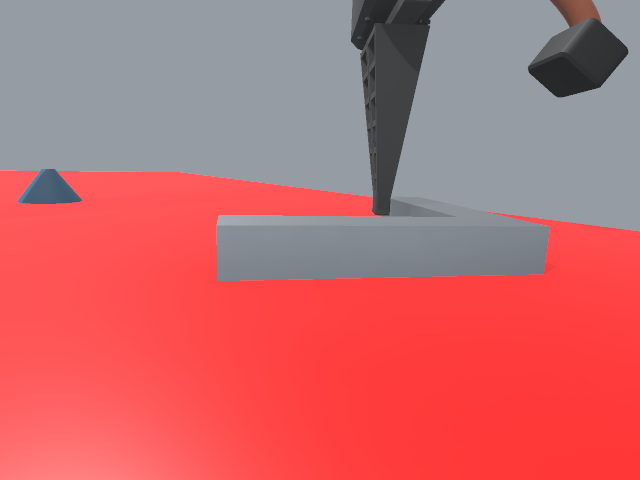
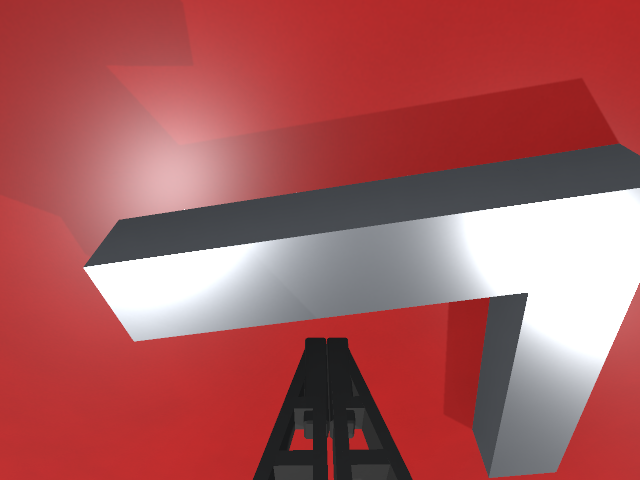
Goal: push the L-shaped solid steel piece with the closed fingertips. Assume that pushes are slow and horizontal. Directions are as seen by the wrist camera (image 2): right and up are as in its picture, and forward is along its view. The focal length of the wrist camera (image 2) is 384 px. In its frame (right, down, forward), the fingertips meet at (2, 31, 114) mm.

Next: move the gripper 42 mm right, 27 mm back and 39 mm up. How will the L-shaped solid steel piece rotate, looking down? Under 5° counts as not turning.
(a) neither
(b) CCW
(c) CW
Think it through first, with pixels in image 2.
The push goes from (326, 345) to (513, 206).
In image 2, it goes mostly right.
The center of mass is at (451, 314). Projected to the push's height, it's at (456, 325).
The push's line passes above the center of mass.
Pushing right, above the center of mass, turns it clockwise.
Answer: c

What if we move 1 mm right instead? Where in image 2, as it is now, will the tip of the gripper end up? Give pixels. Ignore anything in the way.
(329, 345)
